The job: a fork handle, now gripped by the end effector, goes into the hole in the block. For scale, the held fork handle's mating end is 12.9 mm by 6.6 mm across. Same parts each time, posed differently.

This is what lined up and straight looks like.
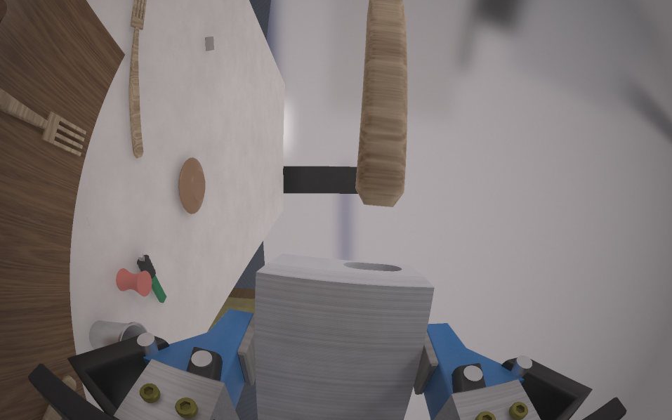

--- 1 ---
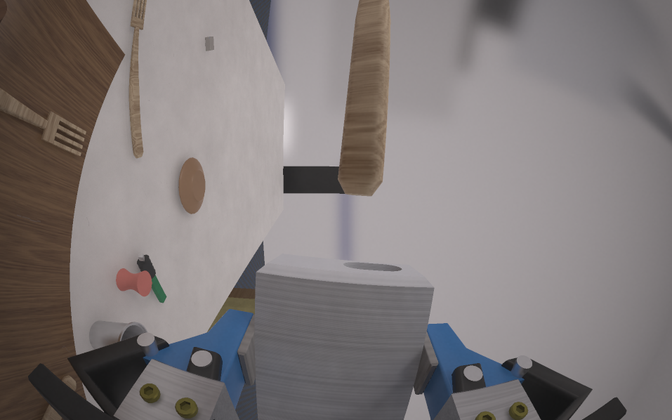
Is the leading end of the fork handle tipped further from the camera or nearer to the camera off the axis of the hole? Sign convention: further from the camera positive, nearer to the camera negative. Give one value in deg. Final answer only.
-1
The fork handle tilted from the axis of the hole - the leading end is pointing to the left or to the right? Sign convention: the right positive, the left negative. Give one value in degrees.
-1
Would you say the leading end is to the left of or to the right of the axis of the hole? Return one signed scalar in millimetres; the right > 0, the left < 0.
-5.7

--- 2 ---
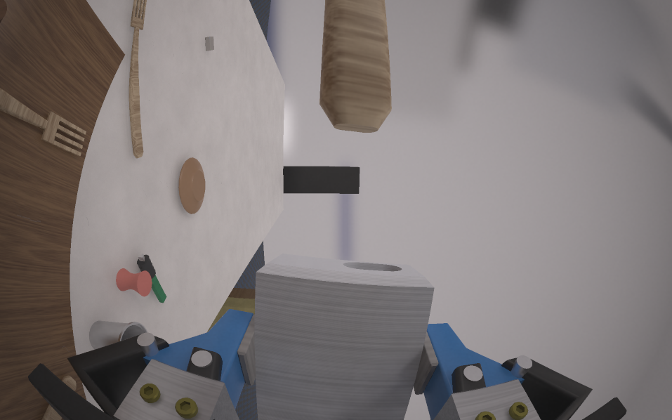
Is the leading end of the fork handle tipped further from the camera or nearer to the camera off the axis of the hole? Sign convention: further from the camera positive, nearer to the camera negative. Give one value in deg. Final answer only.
2
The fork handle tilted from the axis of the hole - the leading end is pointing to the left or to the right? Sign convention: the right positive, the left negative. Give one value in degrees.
3
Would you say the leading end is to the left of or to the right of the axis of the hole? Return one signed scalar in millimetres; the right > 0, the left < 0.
-5.7

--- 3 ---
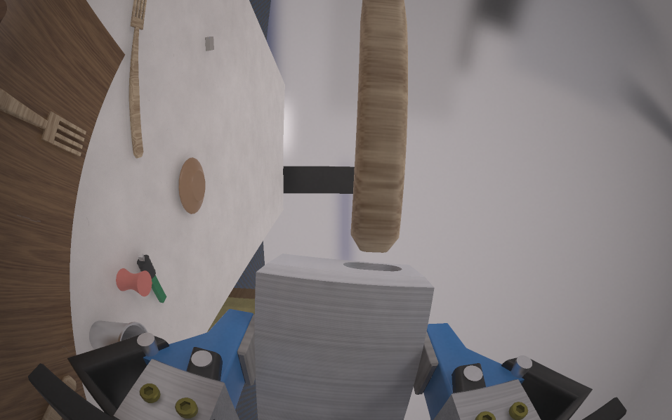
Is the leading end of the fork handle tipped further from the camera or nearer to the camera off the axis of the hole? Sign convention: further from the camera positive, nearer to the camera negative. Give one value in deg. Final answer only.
12
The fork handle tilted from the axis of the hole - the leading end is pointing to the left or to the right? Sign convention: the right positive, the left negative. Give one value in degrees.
0
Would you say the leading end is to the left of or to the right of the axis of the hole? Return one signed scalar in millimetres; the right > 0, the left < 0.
-0.2

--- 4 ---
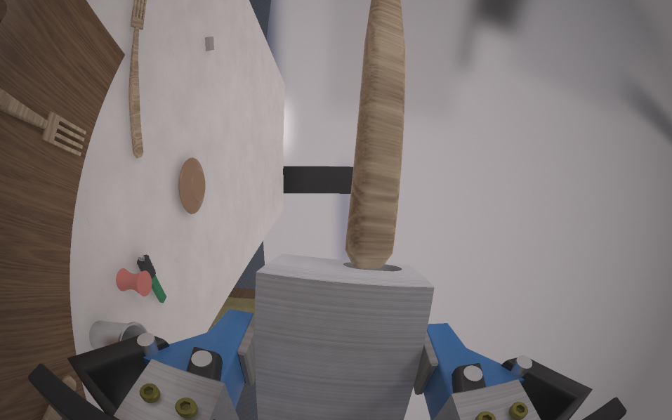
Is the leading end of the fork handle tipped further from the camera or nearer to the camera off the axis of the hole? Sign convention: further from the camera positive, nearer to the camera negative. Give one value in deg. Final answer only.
1
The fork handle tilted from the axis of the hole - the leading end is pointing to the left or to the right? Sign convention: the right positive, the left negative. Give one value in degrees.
-1
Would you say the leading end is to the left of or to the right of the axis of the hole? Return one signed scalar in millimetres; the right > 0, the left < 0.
-1.4

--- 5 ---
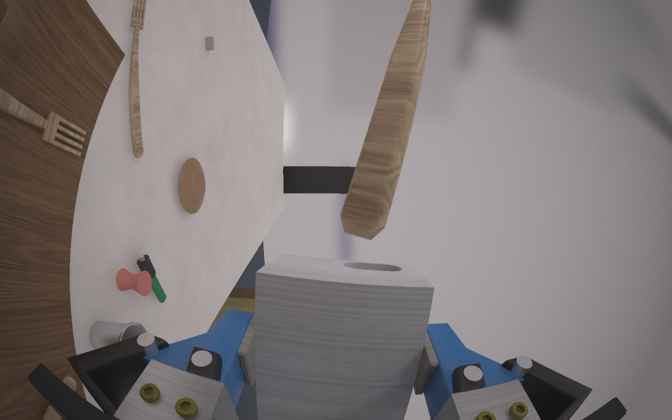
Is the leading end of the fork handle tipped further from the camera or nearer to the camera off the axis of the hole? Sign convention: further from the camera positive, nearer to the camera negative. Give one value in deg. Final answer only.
-9
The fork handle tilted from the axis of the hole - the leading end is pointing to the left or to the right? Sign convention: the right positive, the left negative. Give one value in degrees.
-12
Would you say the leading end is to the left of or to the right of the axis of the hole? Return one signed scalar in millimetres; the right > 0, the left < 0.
-4.8

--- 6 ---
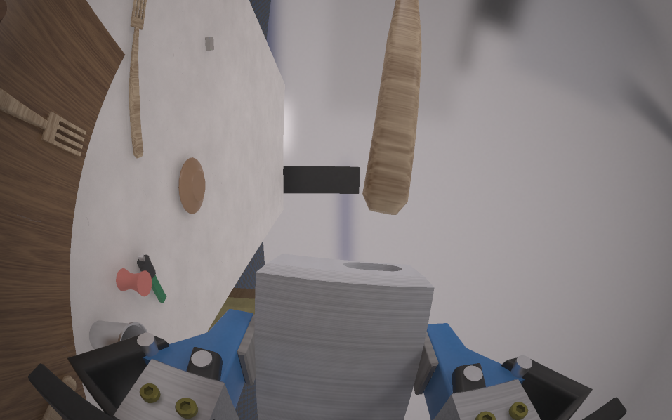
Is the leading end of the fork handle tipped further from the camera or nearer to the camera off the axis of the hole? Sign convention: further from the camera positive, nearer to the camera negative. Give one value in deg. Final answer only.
-7
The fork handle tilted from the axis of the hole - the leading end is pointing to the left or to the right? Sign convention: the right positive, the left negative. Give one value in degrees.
-5
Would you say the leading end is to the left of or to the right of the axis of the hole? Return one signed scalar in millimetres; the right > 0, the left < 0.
1.3
